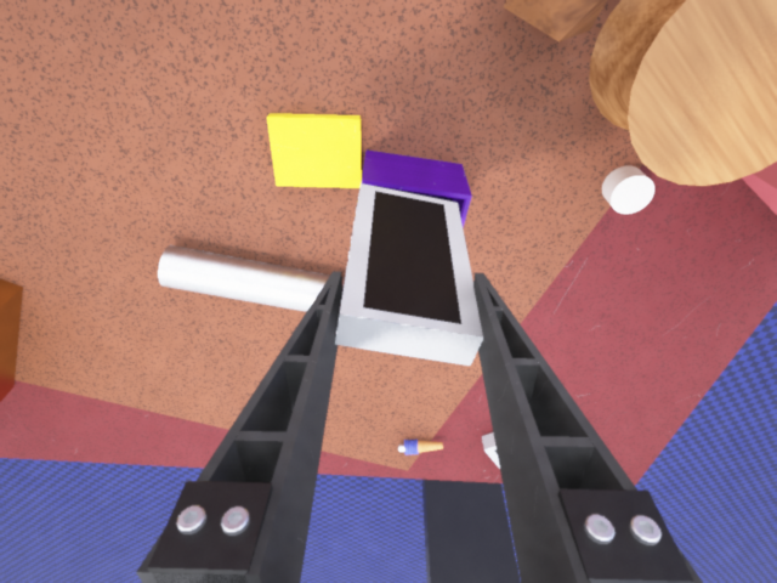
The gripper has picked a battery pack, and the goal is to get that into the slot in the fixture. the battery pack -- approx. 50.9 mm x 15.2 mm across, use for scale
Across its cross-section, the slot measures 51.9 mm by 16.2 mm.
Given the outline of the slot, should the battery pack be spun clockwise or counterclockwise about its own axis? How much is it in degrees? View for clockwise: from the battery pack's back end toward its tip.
counterclockwise, 3°
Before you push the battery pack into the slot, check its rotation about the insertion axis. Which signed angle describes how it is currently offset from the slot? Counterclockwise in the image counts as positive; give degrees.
-3°
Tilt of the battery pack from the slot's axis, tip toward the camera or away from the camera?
toward
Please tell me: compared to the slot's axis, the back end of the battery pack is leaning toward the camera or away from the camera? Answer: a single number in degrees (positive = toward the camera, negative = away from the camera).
-2
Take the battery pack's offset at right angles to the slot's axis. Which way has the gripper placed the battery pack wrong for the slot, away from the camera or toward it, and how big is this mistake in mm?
Toward the camera, 3 mm.
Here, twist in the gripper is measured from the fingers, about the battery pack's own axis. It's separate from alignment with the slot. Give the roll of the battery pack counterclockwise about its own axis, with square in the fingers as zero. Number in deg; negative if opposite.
-12
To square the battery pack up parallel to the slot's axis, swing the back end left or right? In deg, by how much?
right, 1°
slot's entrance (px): [413, 207]
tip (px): [406, 206]
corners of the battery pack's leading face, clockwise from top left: [360, 183], [457, 202], [449, 227], [356, 209]
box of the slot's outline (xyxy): [363, 186, 464, 227]
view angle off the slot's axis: 27°
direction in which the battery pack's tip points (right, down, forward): [0.02, -0.63, 0.77]
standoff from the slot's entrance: 4 mm
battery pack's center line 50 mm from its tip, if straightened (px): [408, 258]
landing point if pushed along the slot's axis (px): [406, 202]
